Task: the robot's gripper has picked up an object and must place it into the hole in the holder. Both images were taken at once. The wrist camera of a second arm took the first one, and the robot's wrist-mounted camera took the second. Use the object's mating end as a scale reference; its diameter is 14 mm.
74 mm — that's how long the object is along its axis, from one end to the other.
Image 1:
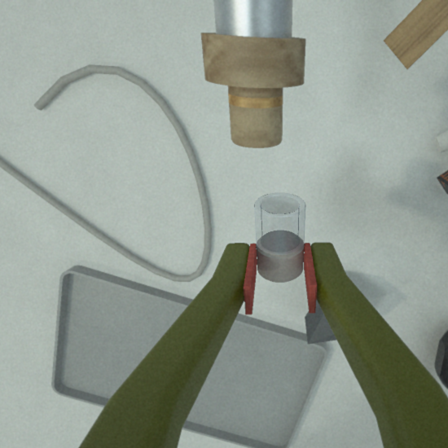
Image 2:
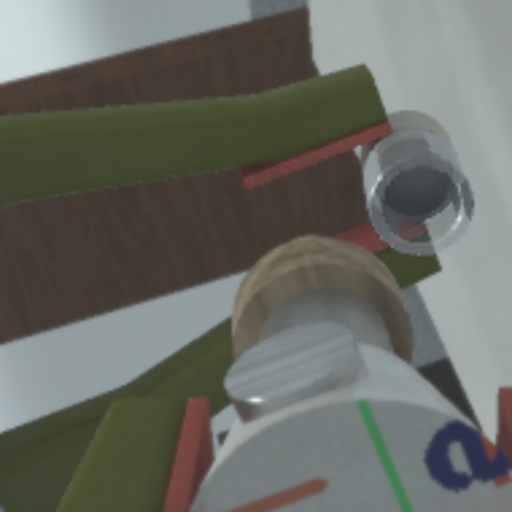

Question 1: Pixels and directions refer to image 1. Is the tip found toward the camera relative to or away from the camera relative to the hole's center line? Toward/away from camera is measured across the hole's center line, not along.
toward
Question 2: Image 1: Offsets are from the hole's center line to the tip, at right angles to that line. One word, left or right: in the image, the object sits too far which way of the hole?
left
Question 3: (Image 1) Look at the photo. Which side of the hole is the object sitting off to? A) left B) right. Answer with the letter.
A
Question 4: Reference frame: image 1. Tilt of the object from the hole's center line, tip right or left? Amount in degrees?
left, 0.9°
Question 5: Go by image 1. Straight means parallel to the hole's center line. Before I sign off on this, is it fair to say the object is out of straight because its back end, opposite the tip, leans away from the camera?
Yes
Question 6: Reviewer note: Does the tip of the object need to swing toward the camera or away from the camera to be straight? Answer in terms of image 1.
The tip needs to swing 2.7° away from the camera.
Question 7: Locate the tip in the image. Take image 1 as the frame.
[257, 141]
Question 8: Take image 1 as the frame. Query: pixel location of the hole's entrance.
[280, 203]
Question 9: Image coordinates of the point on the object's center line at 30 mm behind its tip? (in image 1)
[254, 13]
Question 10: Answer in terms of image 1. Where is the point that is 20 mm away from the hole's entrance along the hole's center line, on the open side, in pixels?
[279, 151]
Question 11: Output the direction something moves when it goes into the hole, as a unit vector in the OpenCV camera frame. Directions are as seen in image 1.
[-0.04, 0.84, 0.54]
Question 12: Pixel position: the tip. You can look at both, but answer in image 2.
[311, 276]
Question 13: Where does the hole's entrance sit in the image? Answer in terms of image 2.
[421, 206]
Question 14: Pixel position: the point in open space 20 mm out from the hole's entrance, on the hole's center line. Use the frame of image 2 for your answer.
[434, 247]
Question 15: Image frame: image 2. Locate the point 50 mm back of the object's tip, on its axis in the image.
[340, 436]
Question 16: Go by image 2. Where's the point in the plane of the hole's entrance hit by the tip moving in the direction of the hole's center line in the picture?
[308, 211]
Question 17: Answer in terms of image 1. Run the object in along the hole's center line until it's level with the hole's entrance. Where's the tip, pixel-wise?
[260, 231]
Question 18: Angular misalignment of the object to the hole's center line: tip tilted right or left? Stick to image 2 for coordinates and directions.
left
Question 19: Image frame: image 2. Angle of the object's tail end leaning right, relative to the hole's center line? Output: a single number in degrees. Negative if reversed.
+2.8
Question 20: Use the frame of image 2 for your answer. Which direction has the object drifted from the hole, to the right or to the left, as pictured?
It has drifted to the left.
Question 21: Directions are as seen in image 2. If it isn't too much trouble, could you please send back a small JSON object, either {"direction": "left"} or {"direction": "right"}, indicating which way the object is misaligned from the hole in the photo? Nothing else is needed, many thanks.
{"direction": "left"}
